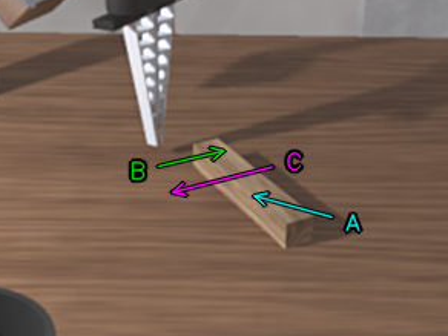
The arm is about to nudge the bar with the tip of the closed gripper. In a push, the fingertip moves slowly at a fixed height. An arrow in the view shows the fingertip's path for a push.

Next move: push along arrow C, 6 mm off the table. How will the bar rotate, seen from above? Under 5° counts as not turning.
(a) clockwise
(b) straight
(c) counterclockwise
c
